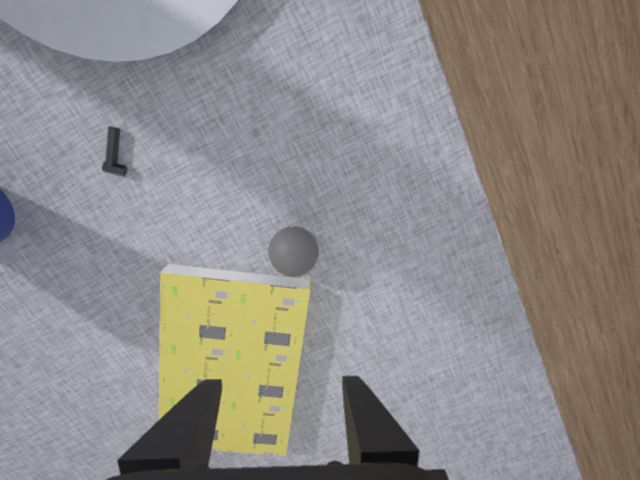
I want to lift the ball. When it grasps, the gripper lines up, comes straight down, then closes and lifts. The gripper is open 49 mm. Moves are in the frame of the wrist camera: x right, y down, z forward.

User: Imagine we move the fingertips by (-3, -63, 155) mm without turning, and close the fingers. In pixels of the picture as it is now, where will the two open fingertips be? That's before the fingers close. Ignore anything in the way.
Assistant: (267, 234) and (327, 233)

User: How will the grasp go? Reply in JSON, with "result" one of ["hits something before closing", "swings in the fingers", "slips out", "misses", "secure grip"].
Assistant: {"result": "slips out"}

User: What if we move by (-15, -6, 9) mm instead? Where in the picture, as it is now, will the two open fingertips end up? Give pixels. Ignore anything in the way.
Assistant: (192, 362) and (306, 359)

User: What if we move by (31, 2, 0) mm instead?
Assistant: (298, 388) and (416, 385)
